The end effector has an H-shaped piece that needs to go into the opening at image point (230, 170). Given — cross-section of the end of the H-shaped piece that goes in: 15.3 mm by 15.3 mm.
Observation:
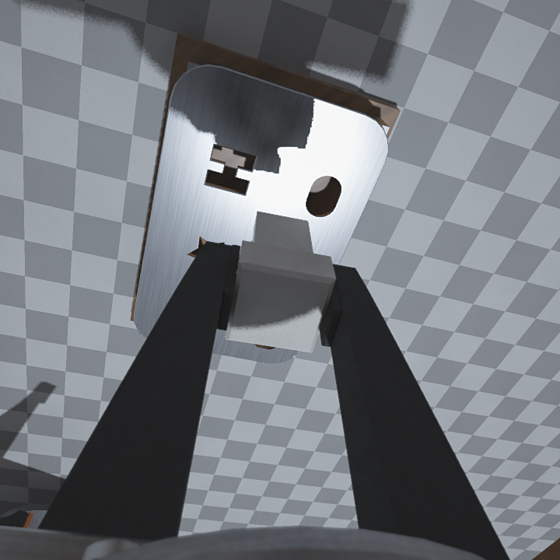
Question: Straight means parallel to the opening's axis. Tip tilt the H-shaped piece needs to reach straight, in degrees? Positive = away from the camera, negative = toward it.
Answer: -3°
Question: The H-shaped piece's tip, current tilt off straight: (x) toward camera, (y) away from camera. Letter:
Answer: y
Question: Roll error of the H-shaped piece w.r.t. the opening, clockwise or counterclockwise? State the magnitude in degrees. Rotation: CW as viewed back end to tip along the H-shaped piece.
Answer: counterclockwise, 6°
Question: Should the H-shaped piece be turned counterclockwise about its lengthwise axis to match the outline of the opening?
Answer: no
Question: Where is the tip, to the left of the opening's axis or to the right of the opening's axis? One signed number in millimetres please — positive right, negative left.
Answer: 15.7
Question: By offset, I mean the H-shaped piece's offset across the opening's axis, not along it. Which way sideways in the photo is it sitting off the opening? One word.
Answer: right
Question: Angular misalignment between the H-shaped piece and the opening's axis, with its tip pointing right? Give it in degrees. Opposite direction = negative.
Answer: 3
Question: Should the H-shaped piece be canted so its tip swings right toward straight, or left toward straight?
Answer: Left
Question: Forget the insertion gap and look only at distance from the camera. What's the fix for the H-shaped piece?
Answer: Move it toward the camera.
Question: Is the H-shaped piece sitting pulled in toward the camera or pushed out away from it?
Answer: Pushed out away from the camera, 4.9 mm.
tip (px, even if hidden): x=277, y=237
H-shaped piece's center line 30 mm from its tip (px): x=278, y=291
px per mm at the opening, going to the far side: 2.6
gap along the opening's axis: 42.1 mm
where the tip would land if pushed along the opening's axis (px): x=272, y=184
